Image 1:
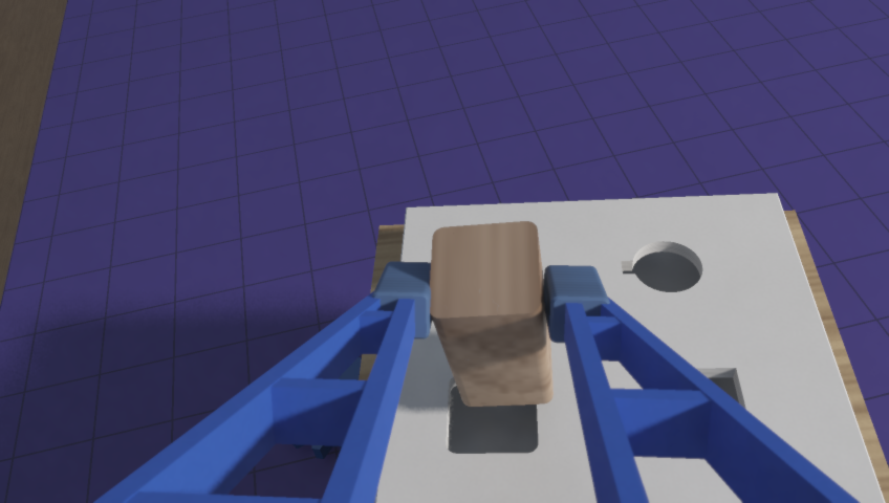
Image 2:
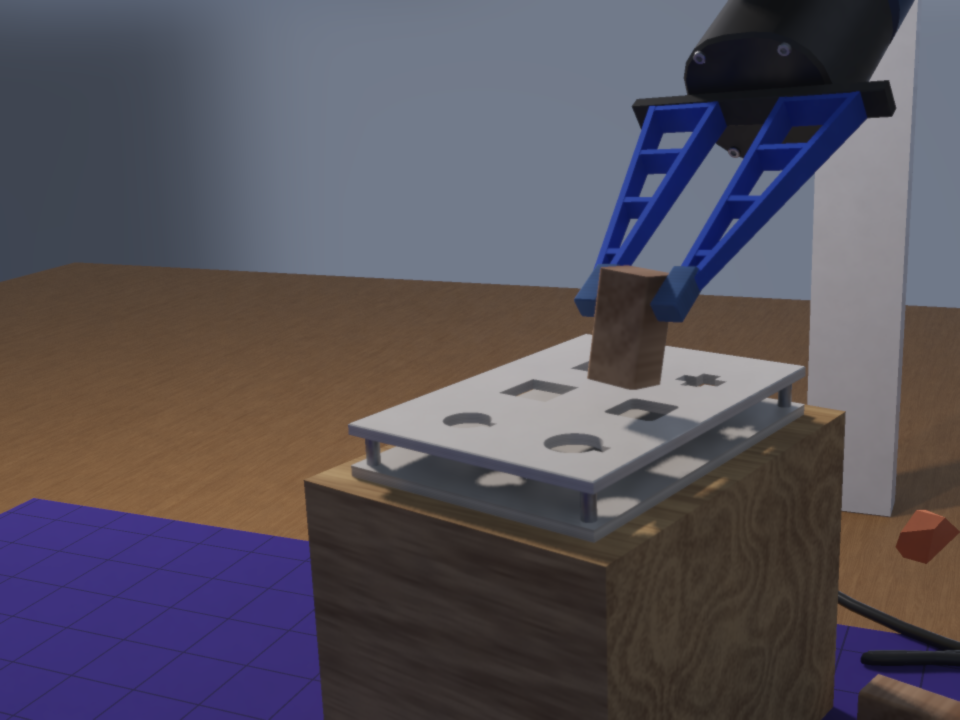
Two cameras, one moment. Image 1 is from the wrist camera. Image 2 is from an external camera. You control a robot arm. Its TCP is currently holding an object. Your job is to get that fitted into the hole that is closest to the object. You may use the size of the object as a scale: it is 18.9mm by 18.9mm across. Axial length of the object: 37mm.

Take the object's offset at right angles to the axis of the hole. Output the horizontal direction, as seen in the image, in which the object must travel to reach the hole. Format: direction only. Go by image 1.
left
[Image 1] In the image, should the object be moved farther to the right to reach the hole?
No
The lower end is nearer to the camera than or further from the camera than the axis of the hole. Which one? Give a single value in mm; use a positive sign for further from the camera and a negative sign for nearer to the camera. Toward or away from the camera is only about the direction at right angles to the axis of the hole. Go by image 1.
+5.2
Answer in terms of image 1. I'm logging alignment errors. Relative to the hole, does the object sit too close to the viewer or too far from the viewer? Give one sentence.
It sits too far from the viewer.
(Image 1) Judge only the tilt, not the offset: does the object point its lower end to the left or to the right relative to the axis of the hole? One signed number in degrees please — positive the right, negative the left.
+4
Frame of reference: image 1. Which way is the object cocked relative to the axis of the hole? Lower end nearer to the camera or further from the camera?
Further
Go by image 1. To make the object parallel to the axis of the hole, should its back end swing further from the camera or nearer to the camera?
Further
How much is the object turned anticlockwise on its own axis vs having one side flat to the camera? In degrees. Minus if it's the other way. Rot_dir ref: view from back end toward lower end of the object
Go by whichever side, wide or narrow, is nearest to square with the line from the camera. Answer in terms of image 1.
-11
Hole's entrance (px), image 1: [492, 412]
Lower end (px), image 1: [506, 363]
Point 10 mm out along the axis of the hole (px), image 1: [489, 387]
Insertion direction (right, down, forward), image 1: [0.10, 0.67, 0.74]
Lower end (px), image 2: [623, 381]
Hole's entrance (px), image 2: [641, 409]
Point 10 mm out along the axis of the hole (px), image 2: [641, 381]
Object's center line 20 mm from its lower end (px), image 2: [631, 322]
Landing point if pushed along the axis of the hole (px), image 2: [624, 411]
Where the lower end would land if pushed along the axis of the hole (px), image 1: [508, 390]
